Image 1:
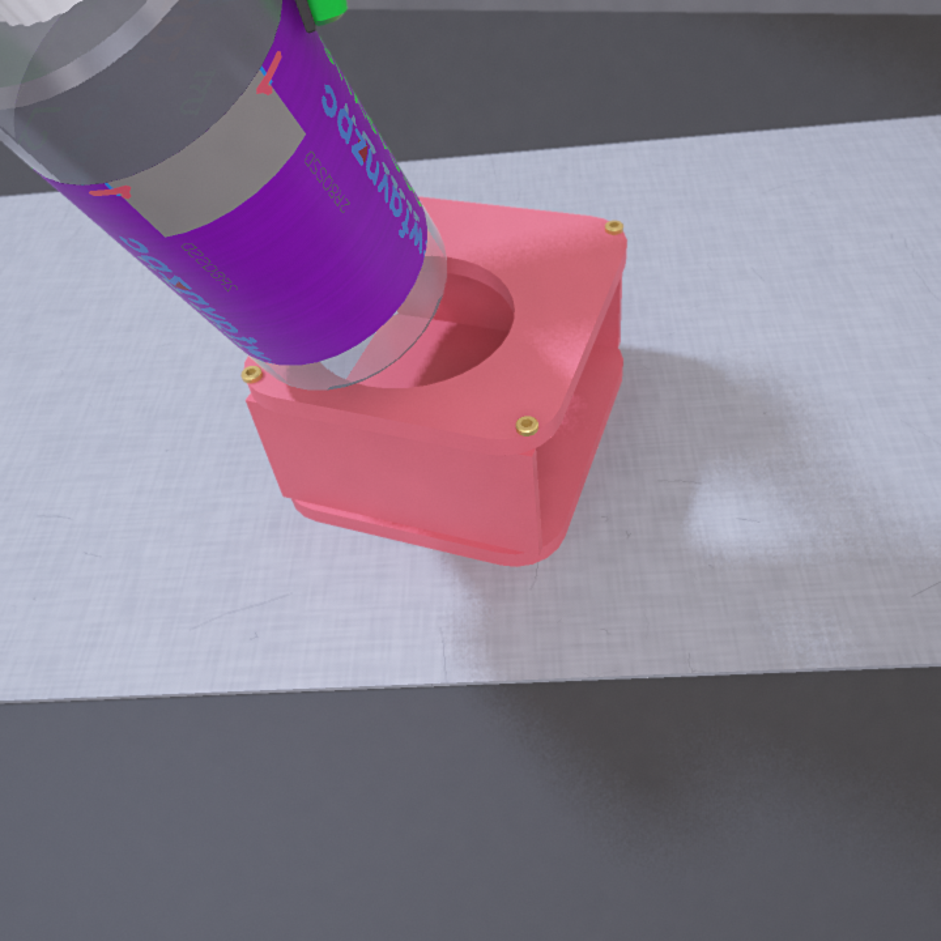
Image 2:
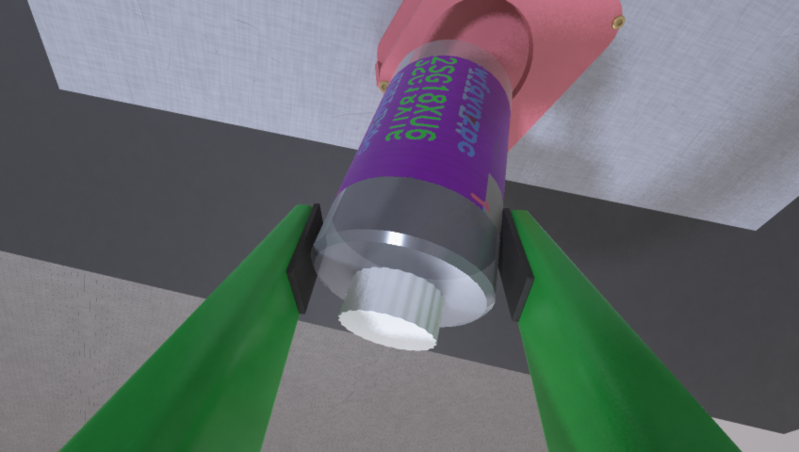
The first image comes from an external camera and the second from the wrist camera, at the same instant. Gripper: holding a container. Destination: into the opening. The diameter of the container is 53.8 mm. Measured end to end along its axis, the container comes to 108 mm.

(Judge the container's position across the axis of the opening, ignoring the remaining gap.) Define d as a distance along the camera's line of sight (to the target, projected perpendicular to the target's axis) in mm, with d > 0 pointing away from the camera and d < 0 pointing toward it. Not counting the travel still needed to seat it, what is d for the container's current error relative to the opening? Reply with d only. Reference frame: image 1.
-10.1
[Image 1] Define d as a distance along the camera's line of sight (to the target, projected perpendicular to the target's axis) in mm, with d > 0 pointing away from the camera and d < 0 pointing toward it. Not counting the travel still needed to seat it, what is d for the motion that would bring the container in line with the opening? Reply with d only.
10.1
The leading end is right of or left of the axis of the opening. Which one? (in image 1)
Left
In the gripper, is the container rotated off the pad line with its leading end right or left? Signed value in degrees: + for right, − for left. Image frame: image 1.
11.5
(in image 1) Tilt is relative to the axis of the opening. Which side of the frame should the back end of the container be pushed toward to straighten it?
Right
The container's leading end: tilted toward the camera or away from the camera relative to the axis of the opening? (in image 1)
Away
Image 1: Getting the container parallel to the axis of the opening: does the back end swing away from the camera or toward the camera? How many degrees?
Away, 15.5 deg
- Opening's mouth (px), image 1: (411, 317)
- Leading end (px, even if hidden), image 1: (346, 294)
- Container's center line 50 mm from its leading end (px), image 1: (230, 157)
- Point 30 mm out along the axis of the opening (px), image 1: (392, 219)
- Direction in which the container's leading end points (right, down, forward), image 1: [0.33, 0.37, 0.87]
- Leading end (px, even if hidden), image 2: (449, 99)
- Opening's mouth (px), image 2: (475, 65)
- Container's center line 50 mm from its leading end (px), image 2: (427, 178)
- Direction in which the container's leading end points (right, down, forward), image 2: [0.24, -0.79, 0.57]
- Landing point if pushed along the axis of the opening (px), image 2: (441, 86)
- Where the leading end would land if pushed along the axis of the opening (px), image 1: (361, 352)
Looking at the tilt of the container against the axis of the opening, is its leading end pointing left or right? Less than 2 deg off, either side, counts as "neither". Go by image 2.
Right
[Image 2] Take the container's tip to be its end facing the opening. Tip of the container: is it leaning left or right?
Right.
